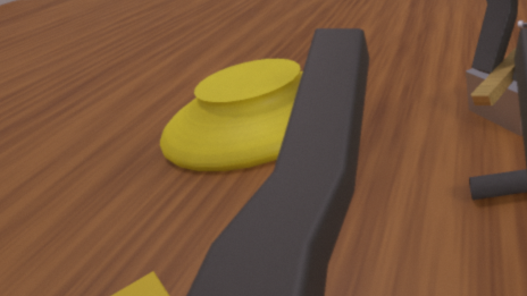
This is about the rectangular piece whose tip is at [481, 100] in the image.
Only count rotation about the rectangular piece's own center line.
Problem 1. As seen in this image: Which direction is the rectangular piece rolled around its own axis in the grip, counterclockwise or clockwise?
counterclockwise

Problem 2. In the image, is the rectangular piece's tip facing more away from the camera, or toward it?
toward
